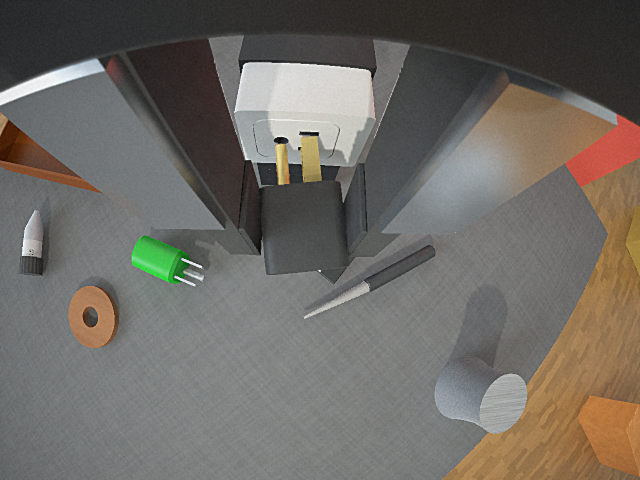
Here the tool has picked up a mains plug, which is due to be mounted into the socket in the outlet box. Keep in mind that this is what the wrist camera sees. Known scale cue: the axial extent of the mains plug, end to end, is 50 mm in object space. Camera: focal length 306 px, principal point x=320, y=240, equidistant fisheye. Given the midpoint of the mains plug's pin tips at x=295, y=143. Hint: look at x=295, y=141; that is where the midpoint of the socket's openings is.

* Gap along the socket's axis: 2 mm
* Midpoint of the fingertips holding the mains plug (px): x=302, y=229
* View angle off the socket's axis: 59.4°
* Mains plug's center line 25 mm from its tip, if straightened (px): x=292, y=202
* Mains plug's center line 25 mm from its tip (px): x=301, y=204
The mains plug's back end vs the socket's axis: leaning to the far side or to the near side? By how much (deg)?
Far side, 9.4°
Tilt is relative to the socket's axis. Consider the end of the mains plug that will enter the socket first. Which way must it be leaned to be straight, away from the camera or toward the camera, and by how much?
Away from the camera, 9.4°
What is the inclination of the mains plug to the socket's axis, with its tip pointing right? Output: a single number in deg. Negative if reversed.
-7.2
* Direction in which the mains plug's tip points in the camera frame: [-0.10, -0.99, 0.04]
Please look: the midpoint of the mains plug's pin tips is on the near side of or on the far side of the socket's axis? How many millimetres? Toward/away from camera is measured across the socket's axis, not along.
Near side, 2 mm
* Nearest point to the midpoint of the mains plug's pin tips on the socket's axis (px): x=295, y=145
